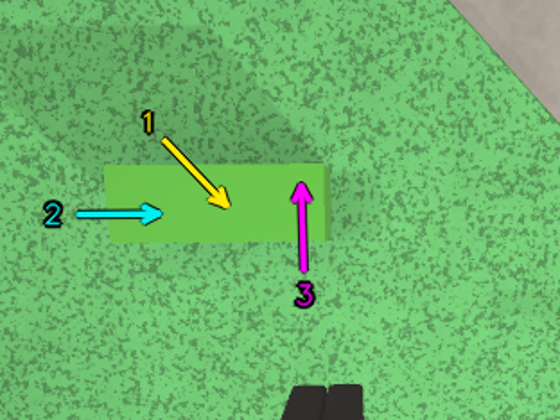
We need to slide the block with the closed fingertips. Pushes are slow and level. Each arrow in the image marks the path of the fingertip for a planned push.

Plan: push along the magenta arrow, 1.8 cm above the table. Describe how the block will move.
It slides, and turns counterclockwise by about 30° (seen from above).
